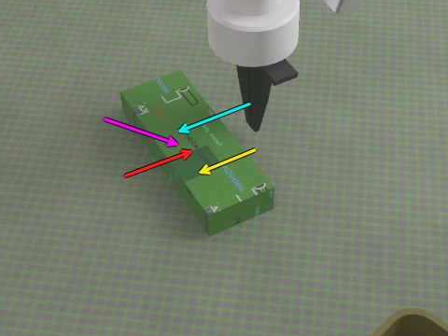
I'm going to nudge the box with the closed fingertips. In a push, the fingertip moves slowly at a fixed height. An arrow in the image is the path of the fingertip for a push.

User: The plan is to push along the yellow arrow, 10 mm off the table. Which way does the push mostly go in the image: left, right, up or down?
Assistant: left

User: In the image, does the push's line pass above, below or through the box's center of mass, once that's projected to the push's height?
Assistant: Below it

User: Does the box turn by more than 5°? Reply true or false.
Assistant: true
